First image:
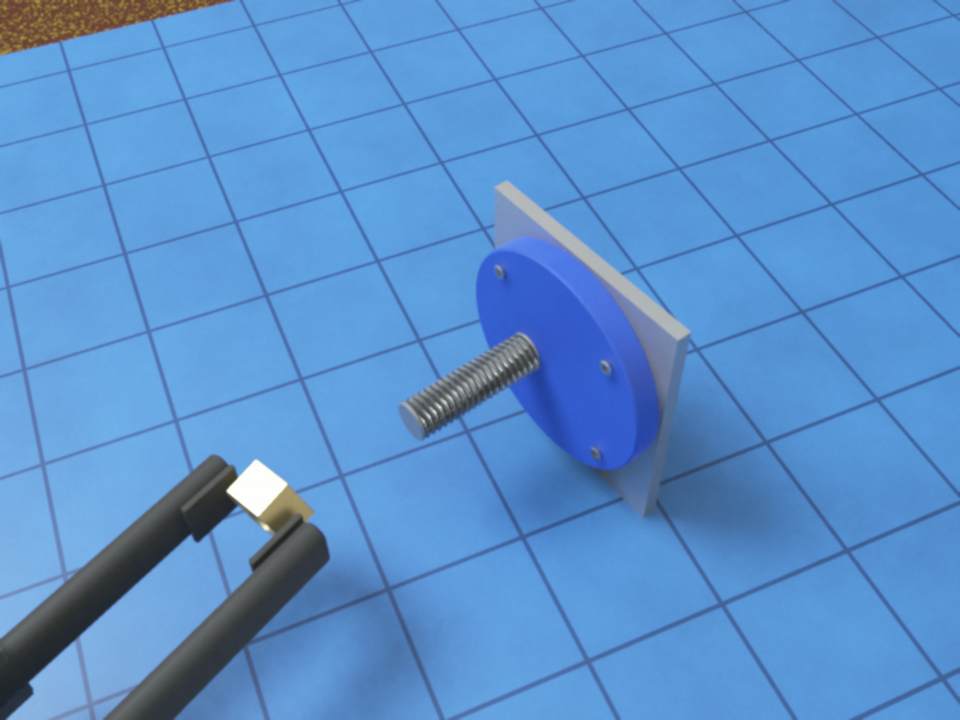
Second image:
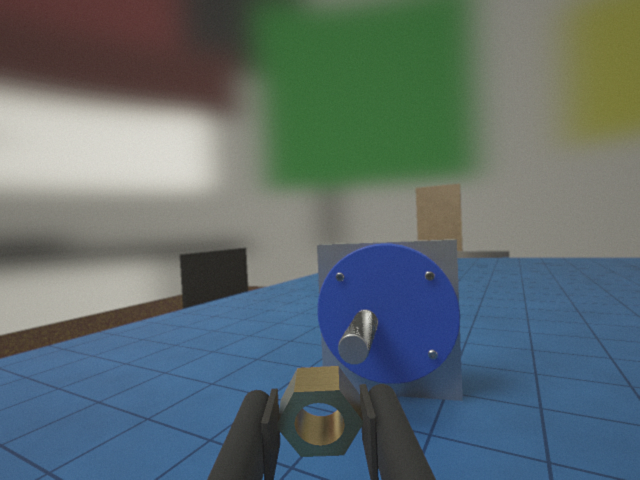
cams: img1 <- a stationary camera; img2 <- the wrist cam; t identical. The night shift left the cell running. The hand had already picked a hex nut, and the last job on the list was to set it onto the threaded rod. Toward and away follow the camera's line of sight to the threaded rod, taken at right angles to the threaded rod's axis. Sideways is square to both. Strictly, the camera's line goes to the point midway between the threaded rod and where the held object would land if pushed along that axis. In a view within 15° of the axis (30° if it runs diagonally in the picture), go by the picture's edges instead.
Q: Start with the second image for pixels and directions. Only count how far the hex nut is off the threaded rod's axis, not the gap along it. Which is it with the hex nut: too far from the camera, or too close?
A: Too far from the camera, 3.0 mm.
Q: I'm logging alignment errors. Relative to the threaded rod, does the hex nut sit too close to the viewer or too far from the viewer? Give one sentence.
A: It sits too far from the viewer.
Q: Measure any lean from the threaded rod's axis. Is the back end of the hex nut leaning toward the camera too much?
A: No
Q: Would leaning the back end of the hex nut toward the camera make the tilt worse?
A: No
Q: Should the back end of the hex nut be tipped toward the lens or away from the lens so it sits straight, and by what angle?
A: Toward the lens, 5°
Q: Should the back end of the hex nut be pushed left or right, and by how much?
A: Left, 16°
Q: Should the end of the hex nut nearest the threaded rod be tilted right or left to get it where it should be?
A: right
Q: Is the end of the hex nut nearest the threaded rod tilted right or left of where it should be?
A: left
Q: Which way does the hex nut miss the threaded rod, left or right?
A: left
